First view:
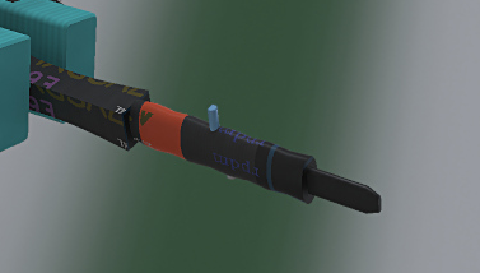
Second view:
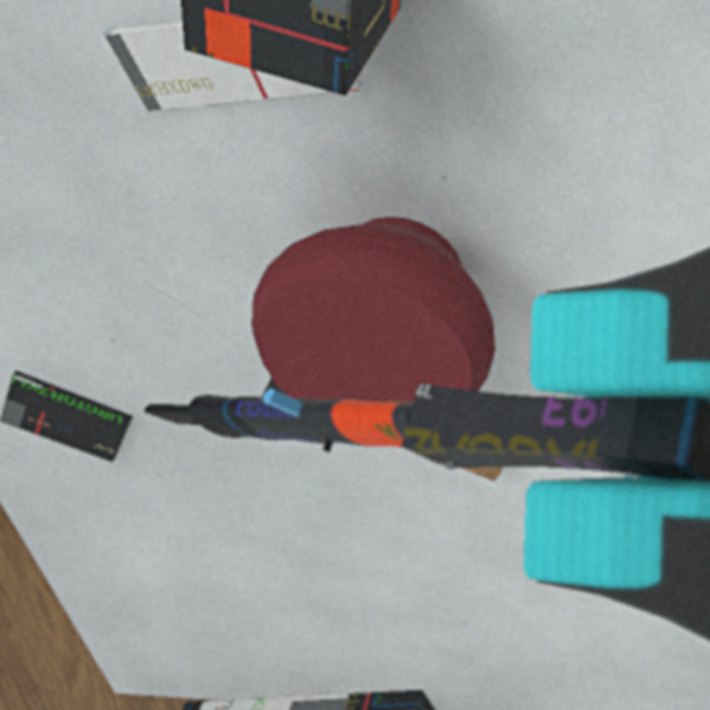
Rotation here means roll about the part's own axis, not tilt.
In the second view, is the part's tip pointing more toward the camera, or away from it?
Away

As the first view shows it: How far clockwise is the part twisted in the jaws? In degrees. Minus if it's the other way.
-18
